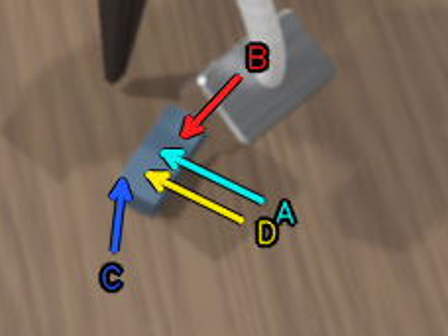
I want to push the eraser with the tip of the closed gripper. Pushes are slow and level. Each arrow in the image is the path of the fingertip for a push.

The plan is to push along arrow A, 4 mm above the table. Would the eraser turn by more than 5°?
Yes.
